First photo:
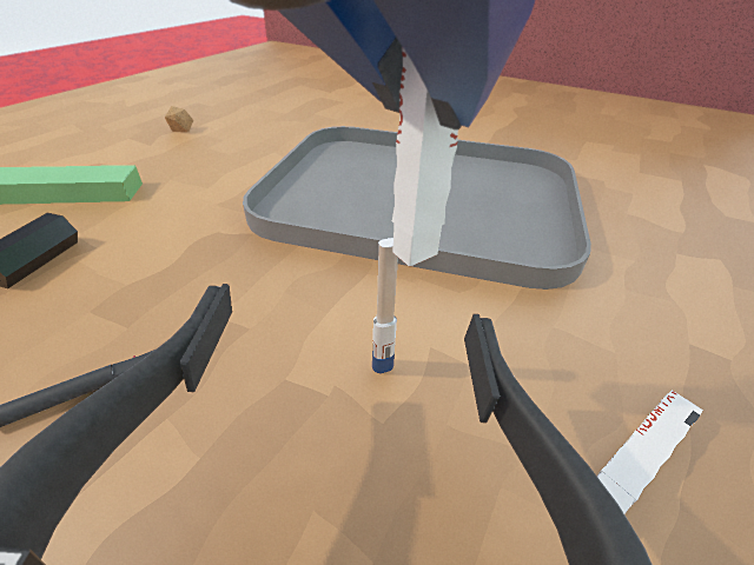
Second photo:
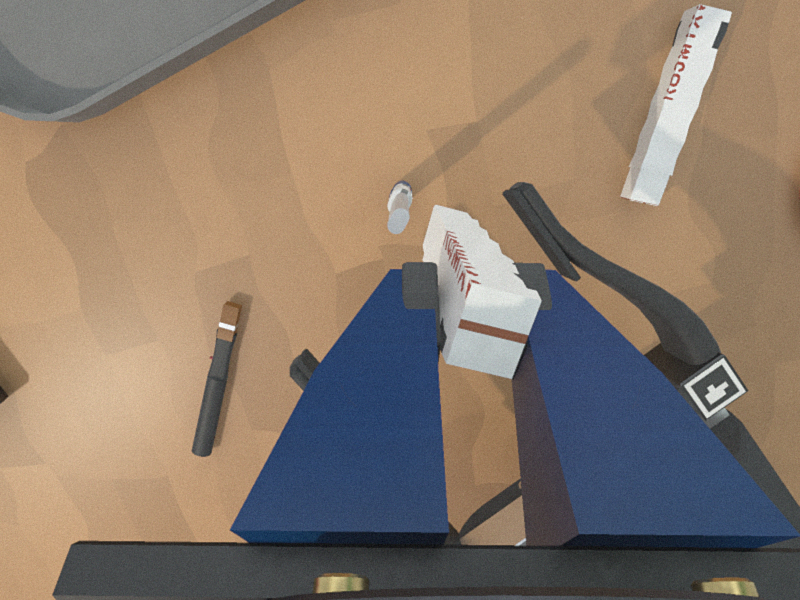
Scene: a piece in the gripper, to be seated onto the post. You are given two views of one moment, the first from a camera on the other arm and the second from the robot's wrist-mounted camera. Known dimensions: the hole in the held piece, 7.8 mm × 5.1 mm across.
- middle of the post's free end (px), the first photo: (389,242)
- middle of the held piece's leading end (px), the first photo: (414,253)
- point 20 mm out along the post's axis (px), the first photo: (391,192)
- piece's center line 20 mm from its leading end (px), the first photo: (420,201)
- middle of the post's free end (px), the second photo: (398,221)
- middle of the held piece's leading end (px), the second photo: (445,230)
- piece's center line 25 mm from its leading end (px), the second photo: (455,252)
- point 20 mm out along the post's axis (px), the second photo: (397,235)
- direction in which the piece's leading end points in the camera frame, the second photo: [0.00, -0.34, 0.94]
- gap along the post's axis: 2.6 mm
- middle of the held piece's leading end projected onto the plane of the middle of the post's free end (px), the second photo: (444,228)
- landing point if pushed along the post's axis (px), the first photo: (414,259)

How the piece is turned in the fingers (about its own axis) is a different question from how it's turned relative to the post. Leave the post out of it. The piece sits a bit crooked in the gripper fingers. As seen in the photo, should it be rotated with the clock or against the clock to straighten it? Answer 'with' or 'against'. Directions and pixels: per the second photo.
against

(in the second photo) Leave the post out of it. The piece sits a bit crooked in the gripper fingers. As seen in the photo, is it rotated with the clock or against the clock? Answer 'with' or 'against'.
with

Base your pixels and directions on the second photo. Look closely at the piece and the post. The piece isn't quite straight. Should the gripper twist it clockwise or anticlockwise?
clockwise

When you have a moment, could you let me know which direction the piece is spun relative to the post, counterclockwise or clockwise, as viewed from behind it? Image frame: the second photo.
Counterclockwise

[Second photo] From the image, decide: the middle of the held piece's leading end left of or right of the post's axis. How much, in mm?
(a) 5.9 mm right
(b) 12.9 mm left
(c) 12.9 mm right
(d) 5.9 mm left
c

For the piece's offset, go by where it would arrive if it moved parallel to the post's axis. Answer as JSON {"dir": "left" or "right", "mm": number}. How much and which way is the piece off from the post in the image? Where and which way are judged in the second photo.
{"dir": "right", "mm": 12.9}

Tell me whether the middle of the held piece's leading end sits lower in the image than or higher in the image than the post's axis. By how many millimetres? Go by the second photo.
lower, 2.1 mm

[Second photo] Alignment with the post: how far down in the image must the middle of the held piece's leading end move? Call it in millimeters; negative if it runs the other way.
-2.1

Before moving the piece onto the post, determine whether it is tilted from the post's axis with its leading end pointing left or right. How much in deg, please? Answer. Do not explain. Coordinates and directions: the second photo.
left, 1°

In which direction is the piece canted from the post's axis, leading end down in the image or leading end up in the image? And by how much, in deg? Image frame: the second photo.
up, 1°

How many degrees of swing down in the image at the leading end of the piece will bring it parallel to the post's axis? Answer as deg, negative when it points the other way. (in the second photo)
1
